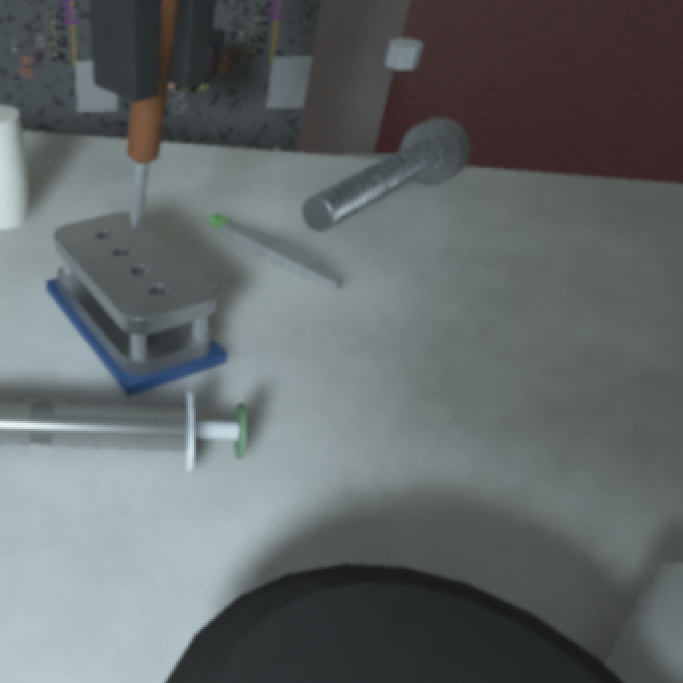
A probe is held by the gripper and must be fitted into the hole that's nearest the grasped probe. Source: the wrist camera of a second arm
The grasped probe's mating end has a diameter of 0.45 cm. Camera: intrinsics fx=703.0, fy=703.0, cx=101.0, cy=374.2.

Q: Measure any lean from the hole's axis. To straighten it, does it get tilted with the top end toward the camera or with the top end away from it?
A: Top away
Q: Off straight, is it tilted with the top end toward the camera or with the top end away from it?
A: Top toward
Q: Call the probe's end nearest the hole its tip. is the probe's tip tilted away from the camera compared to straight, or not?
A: yes
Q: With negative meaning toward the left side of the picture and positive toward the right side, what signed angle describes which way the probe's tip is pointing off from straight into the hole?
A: -5°
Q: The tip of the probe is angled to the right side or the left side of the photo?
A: It is angled to the left side.
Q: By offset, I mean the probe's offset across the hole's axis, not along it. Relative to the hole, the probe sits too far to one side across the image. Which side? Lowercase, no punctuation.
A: left
